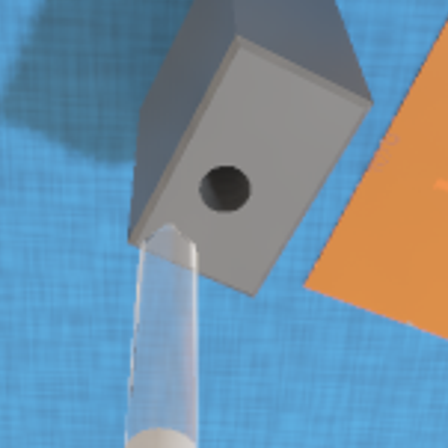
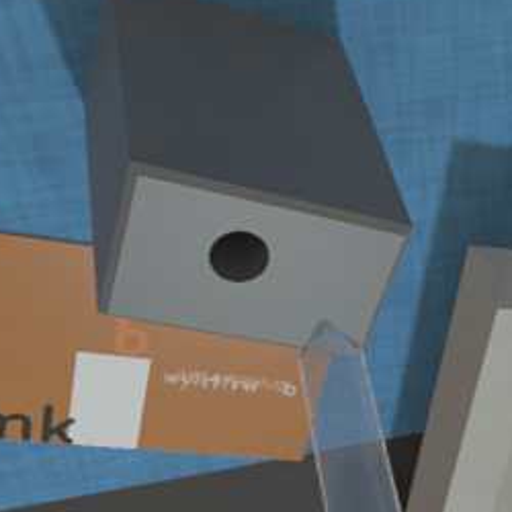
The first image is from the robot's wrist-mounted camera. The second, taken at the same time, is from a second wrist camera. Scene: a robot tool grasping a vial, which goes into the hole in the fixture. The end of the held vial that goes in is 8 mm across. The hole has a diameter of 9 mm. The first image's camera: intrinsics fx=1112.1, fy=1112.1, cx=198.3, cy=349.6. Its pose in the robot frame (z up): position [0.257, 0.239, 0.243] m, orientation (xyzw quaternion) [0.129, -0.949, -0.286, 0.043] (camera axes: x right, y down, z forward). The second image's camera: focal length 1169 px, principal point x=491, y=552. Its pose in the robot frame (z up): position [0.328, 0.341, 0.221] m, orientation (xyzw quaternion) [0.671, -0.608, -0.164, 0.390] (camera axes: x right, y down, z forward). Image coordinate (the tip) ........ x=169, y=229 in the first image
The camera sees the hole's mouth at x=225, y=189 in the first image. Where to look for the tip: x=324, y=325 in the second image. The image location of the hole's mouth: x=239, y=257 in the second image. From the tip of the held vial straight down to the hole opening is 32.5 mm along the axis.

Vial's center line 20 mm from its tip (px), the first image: x=166, y=305
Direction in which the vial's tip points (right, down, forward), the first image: [0.00, -0.58, 0.81]
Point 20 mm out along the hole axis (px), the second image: x=256, y=337
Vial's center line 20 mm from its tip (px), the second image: x=345, y=429
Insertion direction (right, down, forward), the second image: [-0.25, -0.72, 0.64]
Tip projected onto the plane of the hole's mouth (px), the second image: x=287, y=191
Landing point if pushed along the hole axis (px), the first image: x=172, y=140
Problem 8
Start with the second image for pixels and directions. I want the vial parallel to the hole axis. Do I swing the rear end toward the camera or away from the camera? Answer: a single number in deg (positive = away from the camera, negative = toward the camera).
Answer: 0
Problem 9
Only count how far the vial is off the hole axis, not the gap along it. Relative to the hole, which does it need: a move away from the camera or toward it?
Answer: away
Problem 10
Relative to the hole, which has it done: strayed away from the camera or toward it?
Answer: toward
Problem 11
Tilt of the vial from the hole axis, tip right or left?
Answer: Right
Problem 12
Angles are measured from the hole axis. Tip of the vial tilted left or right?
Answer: Right
